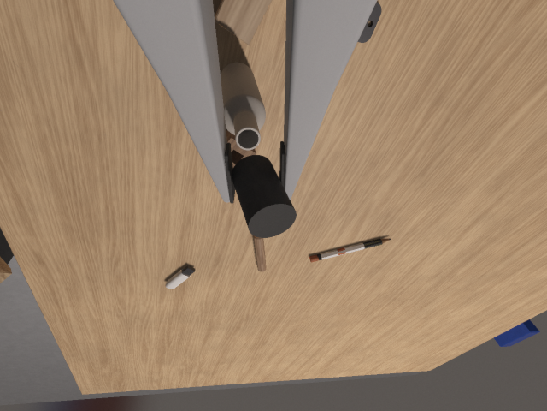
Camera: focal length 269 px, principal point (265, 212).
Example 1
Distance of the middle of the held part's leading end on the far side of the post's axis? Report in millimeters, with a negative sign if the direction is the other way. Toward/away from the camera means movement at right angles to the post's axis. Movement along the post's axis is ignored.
0
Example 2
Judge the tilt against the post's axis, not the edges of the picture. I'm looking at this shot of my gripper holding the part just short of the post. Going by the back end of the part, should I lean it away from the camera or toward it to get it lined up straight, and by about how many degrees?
Toward the camera, 6°
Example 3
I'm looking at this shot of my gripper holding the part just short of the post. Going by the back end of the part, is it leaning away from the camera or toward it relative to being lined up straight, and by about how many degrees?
Away from the camera, 6°
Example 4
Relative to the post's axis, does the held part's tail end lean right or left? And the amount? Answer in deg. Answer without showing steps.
Right, 8°
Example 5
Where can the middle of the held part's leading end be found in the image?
(252, 172)
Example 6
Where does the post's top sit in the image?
(248, 139)
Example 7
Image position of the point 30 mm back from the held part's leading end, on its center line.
(272, 221)
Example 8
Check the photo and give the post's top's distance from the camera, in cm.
14.8 cm
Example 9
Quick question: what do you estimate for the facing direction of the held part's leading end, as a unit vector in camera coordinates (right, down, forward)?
[-0.29, -0.72, 0.63]
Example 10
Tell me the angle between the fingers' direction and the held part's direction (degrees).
99°
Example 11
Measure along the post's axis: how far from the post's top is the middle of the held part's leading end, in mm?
29 mm
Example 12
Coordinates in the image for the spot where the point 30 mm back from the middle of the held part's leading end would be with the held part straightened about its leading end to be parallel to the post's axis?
(260, 218)
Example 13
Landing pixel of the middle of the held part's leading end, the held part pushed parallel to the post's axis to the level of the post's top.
(246, 140)
